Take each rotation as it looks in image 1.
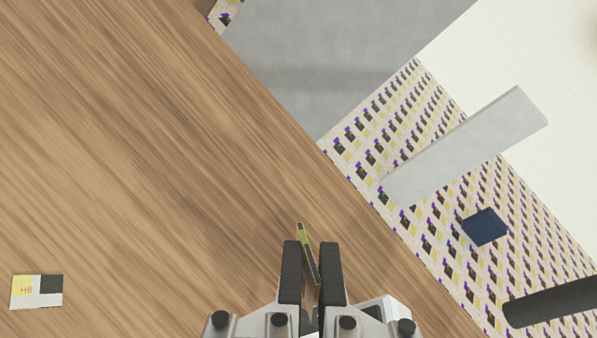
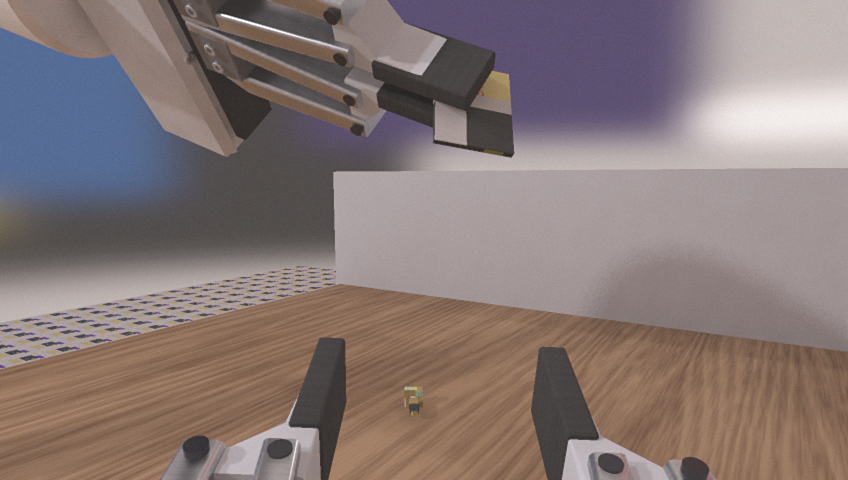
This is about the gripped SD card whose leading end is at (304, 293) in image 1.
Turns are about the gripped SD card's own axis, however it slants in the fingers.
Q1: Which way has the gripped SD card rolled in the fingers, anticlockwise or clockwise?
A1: anticlockwise
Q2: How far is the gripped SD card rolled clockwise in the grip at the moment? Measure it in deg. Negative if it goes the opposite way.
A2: -17
